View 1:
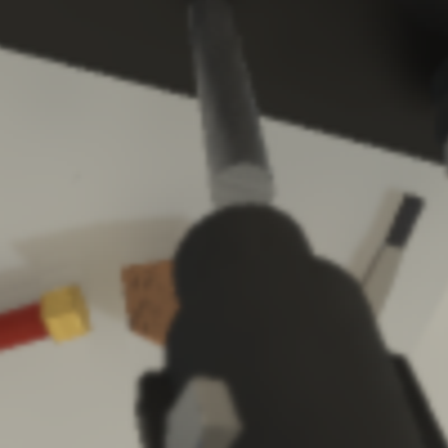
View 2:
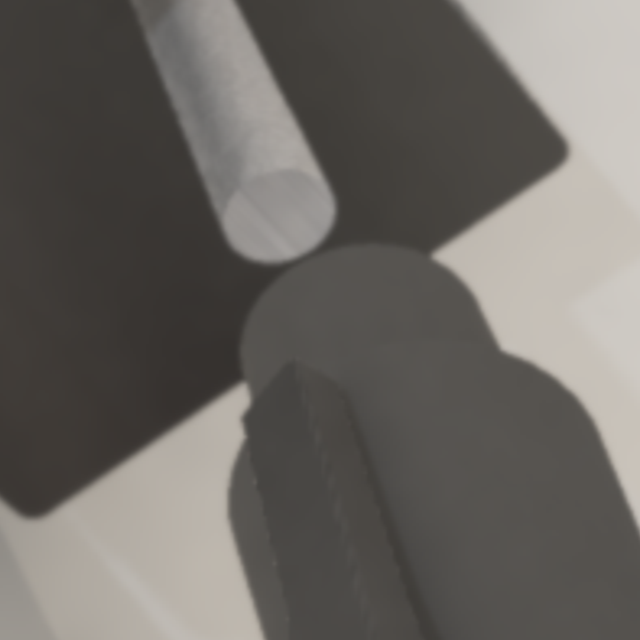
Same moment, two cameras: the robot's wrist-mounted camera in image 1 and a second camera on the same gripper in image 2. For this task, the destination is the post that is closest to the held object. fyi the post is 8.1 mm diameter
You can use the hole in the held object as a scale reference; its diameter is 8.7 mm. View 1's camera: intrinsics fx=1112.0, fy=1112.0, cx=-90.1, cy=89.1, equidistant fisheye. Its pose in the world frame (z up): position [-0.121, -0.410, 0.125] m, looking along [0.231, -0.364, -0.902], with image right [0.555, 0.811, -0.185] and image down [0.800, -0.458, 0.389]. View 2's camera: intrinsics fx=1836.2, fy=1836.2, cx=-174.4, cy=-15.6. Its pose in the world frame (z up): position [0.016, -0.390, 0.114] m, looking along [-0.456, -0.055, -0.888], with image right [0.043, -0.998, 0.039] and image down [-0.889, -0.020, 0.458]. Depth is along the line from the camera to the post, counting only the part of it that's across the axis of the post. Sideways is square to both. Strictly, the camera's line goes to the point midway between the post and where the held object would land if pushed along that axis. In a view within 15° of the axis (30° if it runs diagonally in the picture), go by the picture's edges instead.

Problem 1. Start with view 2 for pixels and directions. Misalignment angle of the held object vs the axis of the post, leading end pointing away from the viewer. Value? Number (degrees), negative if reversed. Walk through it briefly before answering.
Leading end at x=362, y=345
20 mm back along its center line: x=436, y=551
If it were straight, that would be at x=468, y=571
The difference has a component of 28.2 px toward the viewer
At about 12.87 px/mm, that's 28.2 / 12.87 = 2.2 mm
Its tail end leans asin(2.2 / 20) = 6° that way, so its leading end points away from the viewer
Answer: +6
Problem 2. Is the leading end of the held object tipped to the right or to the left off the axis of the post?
right
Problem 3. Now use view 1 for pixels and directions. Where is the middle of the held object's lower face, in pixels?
x=240, y=263
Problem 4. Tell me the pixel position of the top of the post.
x=242, y=193
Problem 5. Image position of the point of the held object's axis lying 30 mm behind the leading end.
x=302, y=439
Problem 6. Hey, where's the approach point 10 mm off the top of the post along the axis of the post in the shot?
x=249, y=234
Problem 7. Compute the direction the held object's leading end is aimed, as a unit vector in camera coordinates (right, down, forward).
[0.06, -0.39, 0.92]
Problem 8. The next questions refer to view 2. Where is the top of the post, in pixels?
x=279, y=216
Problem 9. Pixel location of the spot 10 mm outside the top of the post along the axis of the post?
x=316, y=299
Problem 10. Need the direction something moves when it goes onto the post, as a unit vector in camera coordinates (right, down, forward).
[-0.04, -0.46, 0.89]
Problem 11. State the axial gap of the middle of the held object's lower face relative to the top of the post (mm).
15.0 mm
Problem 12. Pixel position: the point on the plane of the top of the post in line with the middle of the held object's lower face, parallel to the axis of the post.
x=300, y=216
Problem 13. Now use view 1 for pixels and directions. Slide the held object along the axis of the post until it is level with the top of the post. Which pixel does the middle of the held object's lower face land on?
x=231, y=199
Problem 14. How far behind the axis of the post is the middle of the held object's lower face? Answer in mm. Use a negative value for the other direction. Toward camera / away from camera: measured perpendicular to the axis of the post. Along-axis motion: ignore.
+0.6
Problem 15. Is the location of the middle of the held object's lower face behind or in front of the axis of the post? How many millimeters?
behind, 0.6 mm
